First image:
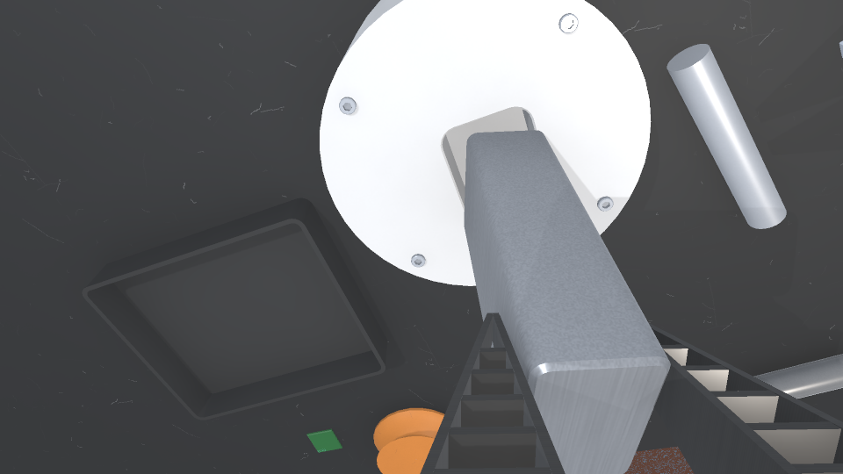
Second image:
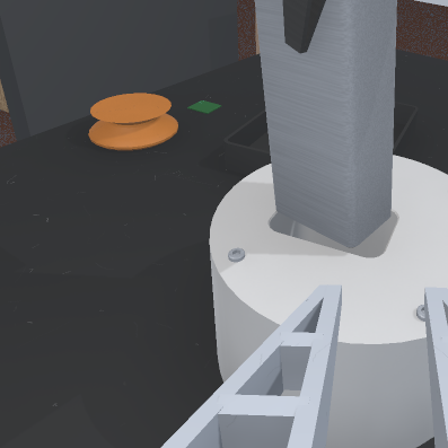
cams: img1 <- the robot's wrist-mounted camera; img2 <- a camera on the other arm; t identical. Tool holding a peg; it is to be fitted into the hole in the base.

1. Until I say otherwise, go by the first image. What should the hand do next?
Tilt the peg's back end 5° to the near side, pivoting on its leading end. Roll it 19° counterclockwise, as seen from its back end. Then guide it straight in.
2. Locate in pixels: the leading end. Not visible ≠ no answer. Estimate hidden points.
(501, 182)
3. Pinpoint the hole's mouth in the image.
(500, 177)
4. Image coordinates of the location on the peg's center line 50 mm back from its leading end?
(532, 271)
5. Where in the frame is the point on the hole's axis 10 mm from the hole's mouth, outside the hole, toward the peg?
(503, 189)
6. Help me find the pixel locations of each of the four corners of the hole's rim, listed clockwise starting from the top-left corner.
(437, 134), (527, 103), (557, 215), (476, 240)
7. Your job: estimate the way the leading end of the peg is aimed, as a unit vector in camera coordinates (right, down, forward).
[-0.05, -0.60, 0.80]
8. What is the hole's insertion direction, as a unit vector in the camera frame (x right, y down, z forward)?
[0.00, -0.53, 0.85]
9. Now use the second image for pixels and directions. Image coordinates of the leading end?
(333, 213)
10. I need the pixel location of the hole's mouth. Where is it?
(335, 218)
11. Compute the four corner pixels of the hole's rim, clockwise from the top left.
(299, 184), (401, 211), (379, 260), (263, 227)
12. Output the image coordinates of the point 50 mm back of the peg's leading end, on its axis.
(328, 99)
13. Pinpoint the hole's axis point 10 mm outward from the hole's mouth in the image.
(337, 198)
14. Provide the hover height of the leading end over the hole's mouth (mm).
2.2 mm
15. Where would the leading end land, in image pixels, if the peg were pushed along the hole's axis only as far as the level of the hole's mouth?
(332, 218)
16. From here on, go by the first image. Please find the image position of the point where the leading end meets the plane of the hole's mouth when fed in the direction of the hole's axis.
(500, 180)
